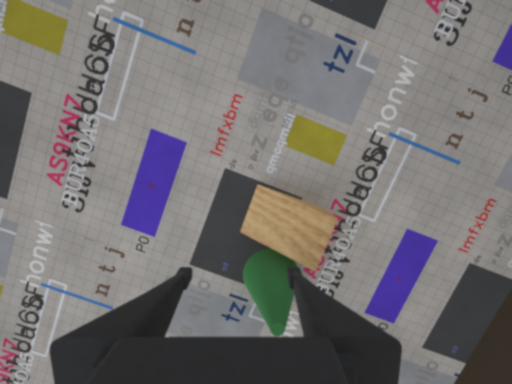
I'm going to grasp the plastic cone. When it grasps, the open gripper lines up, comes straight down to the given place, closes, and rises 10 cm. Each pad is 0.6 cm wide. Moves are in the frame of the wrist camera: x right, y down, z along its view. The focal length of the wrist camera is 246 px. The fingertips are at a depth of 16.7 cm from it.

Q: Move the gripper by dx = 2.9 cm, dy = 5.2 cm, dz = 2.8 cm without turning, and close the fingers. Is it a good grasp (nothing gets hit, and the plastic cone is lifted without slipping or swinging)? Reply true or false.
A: true
